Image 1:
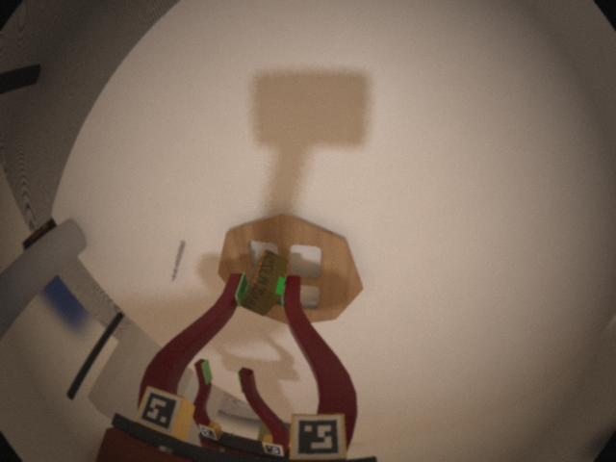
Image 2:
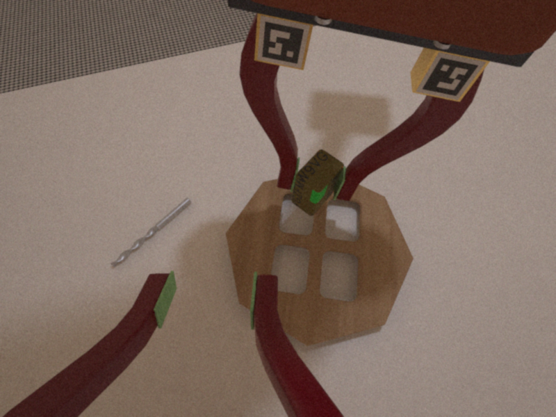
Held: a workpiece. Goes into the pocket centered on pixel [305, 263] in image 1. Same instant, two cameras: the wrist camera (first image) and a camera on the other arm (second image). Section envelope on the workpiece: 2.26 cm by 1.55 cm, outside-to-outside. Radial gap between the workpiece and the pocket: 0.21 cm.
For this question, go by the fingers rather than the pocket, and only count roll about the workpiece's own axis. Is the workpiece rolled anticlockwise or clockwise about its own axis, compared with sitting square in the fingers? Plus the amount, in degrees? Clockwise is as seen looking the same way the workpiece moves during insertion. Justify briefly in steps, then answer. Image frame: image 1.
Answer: Across its leading end, its midline runs from x=258, y=260 to x=280, y=271
Square in the fingers, that would run from x=257, y=265 to x=281, y=267
So it's rolled about 31° clockwise
Answer: Clockwise, 31 degrees
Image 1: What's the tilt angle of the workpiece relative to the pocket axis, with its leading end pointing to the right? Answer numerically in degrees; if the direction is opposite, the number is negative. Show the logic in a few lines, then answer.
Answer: Leading end at x=269, y=266
20 mm back along its center line: x=262, y=291
If it were straight, that would be at x=260, y=290
The difference has a component of 2.2 px to the right
At about 1.89 px/mm, that's 2.2 / 1.89 = 1.2 mm
Its tail end leans asin(1.2 / 20) = 3° that way, so its leading end points to the left
Answer: -3
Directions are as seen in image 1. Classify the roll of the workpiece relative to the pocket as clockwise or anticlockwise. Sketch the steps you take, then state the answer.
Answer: Across its leading end, its midline runs from x=258, y=260 to x=280, y=271
Matched to the pocket, that would run from x=257, y=265 to x=281, y=267
So it's rolled about 31° clockwise
Answer: Clockwise
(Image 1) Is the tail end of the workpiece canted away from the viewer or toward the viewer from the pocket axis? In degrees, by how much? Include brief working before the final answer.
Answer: Leading end at x=269, y=266
20 mm back along its center line: x=262, y=291
If it were straight, that would be at x=260, y=290
The difference has a component of 0.0 px away from the viewer
At about 1.19 px/mm, that's 0.0 / 1.19 = 0.0 mm
Its tail end leans asin(0.0 / 20) = 0° that way
Answer: 0 degrees
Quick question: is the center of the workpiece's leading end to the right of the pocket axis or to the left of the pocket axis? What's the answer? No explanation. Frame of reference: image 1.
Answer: Left
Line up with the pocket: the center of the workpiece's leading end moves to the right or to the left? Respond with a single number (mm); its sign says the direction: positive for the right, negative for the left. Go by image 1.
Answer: 20.4
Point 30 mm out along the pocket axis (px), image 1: x=297, y=299
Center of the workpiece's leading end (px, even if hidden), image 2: x=312, y=195
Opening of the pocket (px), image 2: x=343, y=218
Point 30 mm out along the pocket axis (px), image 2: x=352, y=192
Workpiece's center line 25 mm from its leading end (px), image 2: x=319, y=172
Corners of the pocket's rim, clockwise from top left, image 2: x=328, y=196, x=360, y=200, x=359, y=241, x=324, y=237
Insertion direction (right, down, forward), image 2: [0.01, 0.47, 0.88]
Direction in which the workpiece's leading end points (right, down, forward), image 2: [-0.05, 0.45, 0.89]
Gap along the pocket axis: 12.1 mm
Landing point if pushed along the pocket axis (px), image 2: x=311, y=206
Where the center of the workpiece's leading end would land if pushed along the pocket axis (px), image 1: x=274, y=253
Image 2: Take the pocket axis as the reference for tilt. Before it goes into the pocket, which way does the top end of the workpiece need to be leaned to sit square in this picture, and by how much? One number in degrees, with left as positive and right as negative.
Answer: 3°
